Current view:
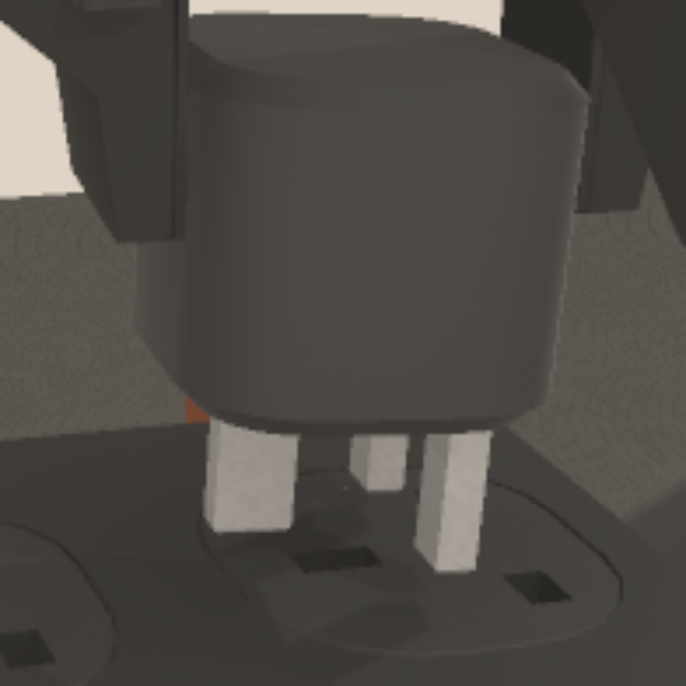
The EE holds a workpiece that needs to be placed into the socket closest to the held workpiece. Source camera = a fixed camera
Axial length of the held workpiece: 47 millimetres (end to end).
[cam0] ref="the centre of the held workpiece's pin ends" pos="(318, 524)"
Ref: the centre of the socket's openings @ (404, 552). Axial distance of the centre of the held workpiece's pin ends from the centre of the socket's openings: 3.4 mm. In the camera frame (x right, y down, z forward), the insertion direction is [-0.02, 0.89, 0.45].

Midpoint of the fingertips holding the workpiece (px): (347, 189)
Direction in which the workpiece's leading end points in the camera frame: [-0.05, 0.91, 0.40]
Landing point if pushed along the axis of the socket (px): (316, 554)
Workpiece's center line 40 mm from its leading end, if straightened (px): (344, 130)
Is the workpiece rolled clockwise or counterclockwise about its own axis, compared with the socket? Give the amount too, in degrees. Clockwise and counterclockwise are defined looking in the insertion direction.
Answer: Clockwise, 5°
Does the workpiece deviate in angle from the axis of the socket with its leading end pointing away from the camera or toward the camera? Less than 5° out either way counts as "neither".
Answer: neither
